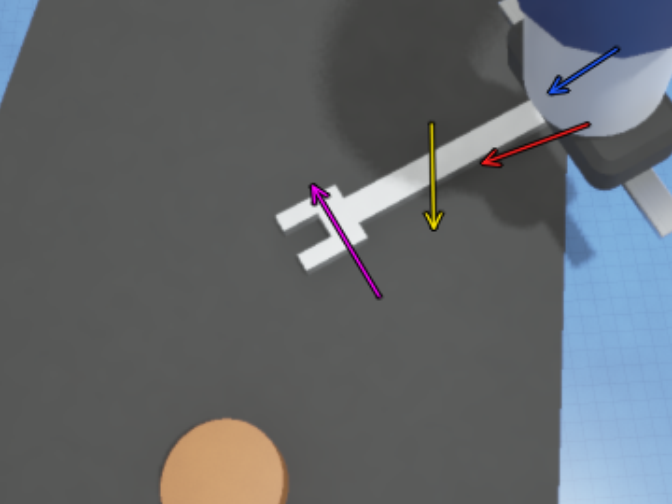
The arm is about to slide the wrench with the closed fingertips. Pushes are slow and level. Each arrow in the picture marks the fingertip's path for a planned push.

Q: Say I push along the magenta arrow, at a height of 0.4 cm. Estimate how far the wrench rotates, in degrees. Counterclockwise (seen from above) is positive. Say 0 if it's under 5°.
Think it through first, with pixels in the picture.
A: The push goes from (379, 296) to (313, 186).
In the picture, it goes mostly up.
The center of mass is at (428, 172).
The push's line passes left of the center of mass.
Pushing up, left of the center of mass, turns it clockwise.
Answer: -24
